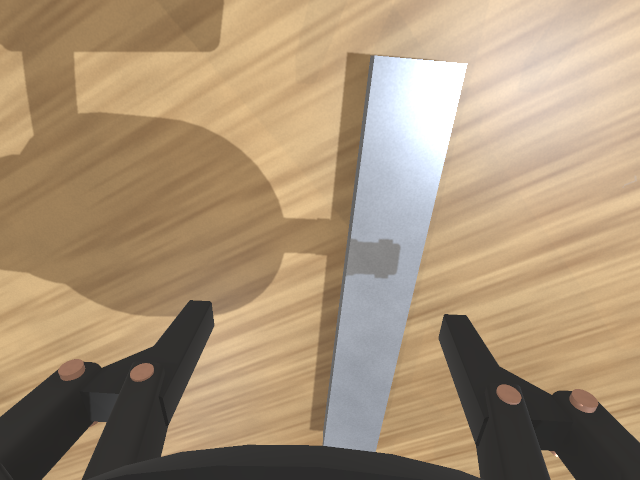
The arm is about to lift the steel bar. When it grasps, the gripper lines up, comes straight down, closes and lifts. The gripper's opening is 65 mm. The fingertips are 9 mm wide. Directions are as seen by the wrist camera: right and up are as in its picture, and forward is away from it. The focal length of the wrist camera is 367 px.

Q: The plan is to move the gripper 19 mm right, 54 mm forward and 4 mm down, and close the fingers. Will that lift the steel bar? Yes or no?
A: Yes

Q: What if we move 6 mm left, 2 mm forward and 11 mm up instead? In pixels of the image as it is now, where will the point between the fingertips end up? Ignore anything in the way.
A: [303, 279]

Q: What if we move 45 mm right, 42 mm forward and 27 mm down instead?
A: [438, 365]

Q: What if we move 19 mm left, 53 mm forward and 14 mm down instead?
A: [279, 326]

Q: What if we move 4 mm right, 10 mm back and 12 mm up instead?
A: [340, 282]

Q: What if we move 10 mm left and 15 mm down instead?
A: [289, 372]

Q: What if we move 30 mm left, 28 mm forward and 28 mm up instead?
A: [241, 224]

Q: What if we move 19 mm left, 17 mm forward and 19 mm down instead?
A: [267, 366]
